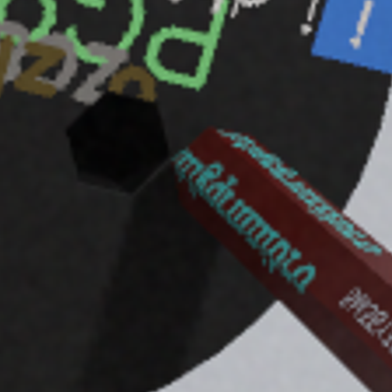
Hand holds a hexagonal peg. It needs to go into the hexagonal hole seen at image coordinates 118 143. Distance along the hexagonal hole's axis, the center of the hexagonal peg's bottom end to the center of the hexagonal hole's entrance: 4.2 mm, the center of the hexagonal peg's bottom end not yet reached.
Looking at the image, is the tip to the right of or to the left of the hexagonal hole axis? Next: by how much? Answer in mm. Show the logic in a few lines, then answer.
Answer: Tip at [215, 169], hexagonal hole at [118, 143]
Gap along the axis ≈ 4.2 mm
Pushed straight in, it lands at [204, 163]
Its miss has a component of 86.9 px to the right
Scale that way ≈ 10.23 px/mm
Offset = 86.9 / 10.23 = 8.5 mm
Answer: right, 8.5 mm

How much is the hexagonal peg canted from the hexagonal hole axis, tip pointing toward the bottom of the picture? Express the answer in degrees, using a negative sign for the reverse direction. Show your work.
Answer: Tip at [215, 169]
30 mm back along its center line: [362, 304]
If it were straight, that would be at [308, 224]
The difference has a component of 82.8 px toward the bottom of the picture
At about 12.08 px/mm, that's 82.8 / 12.08 = 6.9 mm
Its back end leans asin(6.9 / 30) = 13° that way, so its tip points toward the top of the picture
Answer: -13

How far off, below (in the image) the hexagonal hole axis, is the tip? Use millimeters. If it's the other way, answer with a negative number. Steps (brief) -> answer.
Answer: Tip at [215, 169], hexagonal hole at [118, 143]
Gap along the axis ≈ 4.2 mm
Pushed straight in, it lands at [204, 163]
Its miss has a component of 19.2 px toward the bottom of the picture
Scale that way ≈ 10.08 px/mm
Offset = 19.2 / 10.08 = 1.9 mm
Answer: 1.9
